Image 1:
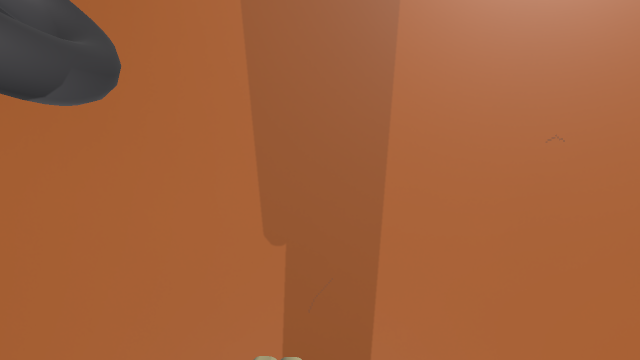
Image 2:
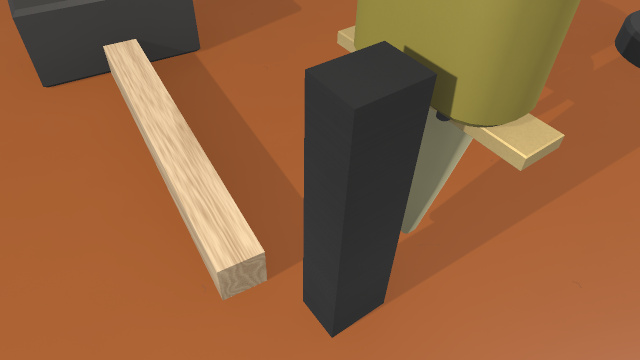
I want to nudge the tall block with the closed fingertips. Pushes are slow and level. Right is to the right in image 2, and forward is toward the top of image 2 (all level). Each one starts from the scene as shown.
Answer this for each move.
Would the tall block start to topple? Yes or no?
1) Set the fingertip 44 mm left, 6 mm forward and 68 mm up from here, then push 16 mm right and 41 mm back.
Yes
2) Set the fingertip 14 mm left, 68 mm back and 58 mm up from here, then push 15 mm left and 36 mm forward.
Yes
